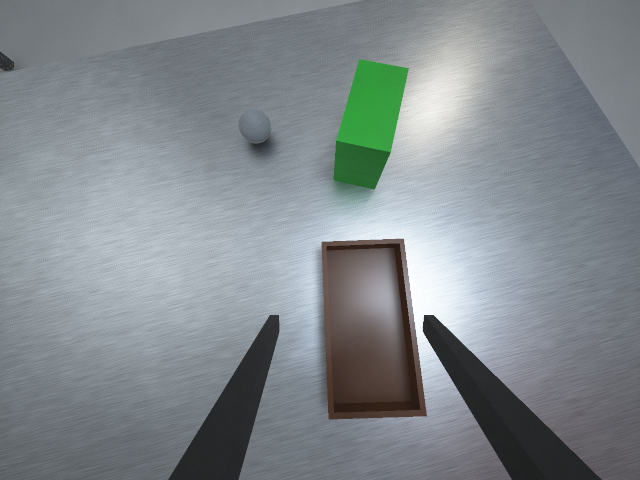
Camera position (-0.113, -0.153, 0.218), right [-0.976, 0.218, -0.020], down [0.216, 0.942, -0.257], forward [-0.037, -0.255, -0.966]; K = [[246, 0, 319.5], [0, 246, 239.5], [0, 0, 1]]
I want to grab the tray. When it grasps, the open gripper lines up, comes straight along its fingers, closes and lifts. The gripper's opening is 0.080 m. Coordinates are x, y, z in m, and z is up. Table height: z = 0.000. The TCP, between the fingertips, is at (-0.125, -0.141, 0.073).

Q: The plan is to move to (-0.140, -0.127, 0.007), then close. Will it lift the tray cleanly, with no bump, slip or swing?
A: Yes.

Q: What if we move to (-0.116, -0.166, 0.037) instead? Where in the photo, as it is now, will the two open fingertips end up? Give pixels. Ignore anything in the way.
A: (271, 286) and (381, 286)

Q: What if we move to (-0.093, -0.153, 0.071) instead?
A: (222, 313) and (361, 313)

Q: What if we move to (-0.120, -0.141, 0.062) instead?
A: (275, 322) and (409, 322)

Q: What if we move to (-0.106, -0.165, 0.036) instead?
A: (258, 290) and (368, 290)

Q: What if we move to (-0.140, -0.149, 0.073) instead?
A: (303, 300) and (444, 301)

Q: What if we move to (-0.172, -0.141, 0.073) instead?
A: (361, 302) and (504, 302)

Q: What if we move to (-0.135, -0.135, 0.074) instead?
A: (299, 328) and (445, 328)

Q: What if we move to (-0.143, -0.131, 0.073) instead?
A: (316, 332) and (462, 333)
